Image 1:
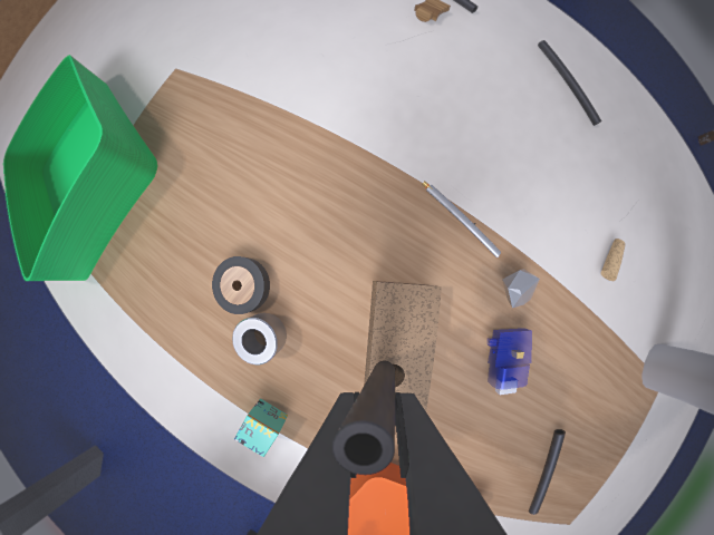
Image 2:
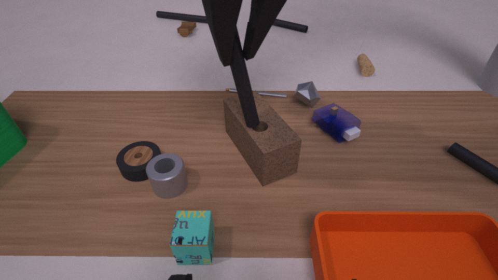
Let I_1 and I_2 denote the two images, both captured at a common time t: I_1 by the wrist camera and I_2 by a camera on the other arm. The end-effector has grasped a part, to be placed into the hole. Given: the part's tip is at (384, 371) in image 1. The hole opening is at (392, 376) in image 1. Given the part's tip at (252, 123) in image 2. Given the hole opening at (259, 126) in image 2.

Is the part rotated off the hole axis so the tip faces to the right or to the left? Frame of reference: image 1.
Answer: right

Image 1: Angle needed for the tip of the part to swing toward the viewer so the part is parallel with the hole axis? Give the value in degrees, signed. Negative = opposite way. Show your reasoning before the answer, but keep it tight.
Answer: Tip at (384, 371)
50 mm back along its center line: (379, 389)
If it were straight, that would be at (396, 411)
The difference has a component of 24.5 px toward the viewer
At about 2.27 px/mm, that's 24.5 / 2.27 = 10.8 mm
Its back end leans asin(10.8 / 50) = 12° that way, so its tip points away from the viewer
Final answer: +12

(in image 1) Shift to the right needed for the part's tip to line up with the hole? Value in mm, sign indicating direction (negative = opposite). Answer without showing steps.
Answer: +3.3

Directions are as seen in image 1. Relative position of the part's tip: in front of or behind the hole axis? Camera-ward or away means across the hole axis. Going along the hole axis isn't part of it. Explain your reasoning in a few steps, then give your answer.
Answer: Image 1: tip at (384, 371), hole at (392, 376)
Image 2: tip at (252, 123), hole at (259, 126)
Let g be the gap along the axis, d the offset away from image 1's camera, and s the offset to the right in image 1
s ≈ -3.3 mm
In image 1 it looks -4.1 mm out along the axis: 0.36 g + 0.93 d + 0.03 s = -4.1
In image 2 it looks 2.2 mm out along the axis: 0.77 g - 0.4 d + 0.5 s = 2.2
Solving: g = 2.3 mm, d = -5.2 mm
Final answer: in front
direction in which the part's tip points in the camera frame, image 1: [0.13, 0.21, 0.97]
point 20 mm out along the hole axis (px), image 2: (260, 107)
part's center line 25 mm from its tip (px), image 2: (246, 99)
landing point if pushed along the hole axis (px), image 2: (252, 125)
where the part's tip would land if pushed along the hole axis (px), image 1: (383, 370)
